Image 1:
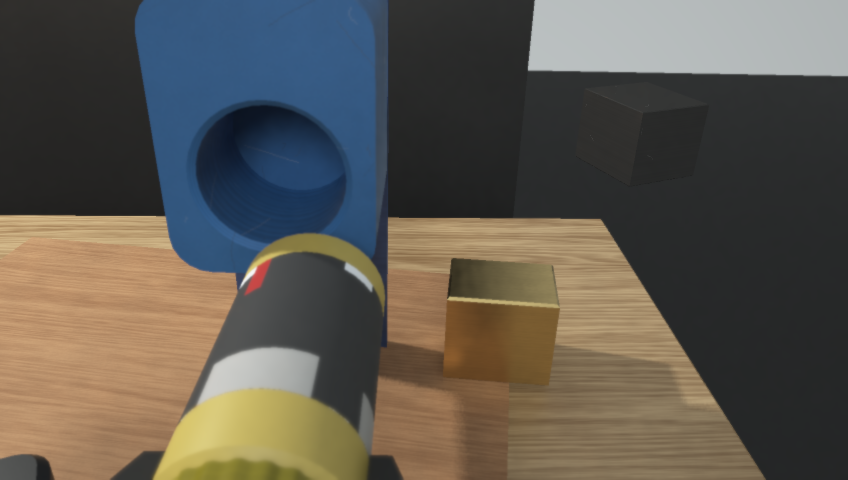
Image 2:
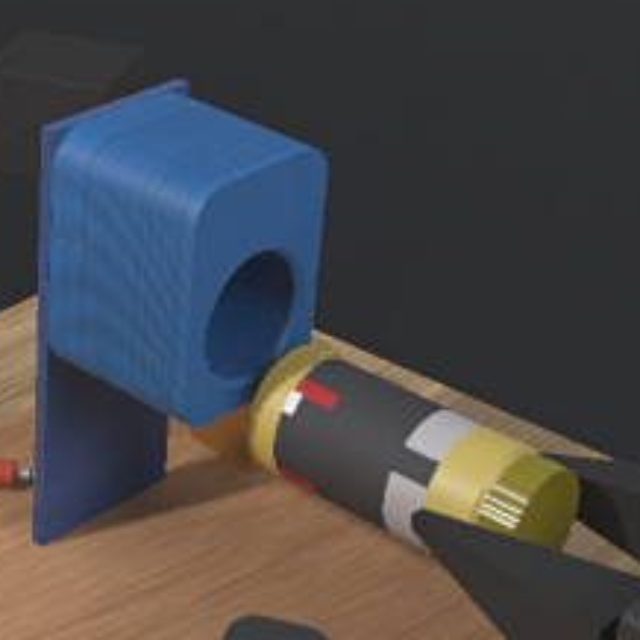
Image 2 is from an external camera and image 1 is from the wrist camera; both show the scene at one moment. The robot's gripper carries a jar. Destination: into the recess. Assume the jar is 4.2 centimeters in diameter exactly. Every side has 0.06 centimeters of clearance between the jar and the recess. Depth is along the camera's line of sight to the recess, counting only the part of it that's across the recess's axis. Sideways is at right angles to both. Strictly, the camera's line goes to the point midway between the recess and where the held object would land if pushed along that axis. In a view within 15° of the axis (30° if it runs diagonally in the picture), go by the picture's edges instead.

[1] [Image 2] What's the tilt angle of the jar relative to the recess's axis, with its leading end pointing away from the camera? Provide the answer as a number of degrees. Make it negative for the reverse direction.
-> 0

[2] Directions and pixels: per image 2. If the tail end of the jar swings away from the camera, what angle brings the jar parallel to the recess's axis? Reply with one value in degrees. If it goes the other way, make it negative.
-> 0

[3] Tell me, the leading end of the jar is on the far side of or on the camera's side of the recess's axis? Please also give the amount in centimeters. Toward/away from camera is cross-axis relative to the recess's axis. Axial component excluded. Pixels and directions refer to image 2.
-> Far side, 2.98 cm

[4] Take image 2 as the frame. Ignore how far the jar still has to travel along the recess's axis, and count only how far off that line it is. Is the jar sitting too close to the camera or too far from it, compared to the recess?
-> Too far

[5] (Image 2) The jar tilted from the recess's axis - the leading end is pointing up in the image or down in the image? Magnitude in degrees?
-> 0°
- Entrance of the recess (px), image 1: [269, 180]
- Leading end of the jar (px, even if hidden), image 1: [315, 292]
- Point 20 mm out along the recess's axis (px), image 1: [253, 210]
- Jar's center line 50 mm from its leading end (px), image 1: [286, 404]
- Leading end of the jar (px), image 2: [284, 403]
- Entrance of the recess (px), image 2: [255, 318]
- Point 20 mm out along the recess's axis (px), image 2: [304, 342]
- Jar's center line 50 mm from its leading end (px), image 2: [409, 465]
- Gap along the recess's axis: 0.50 cm
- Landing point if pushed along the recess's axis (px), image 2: [272, 397]
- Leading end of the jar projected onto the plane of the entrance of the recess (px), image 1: [318, 283]
